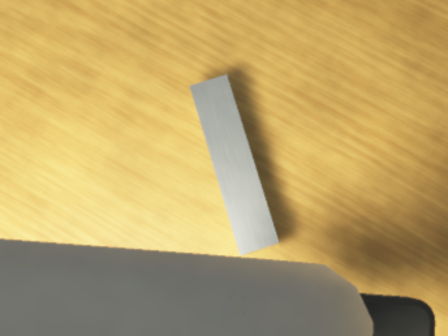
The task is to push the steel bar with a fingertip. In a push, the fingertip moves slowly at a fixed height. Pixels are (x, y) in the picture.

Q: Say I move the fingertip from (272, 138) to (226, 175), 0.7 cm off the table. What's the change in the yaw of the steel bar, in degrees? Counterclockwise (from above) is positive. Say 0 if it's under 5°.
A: 0
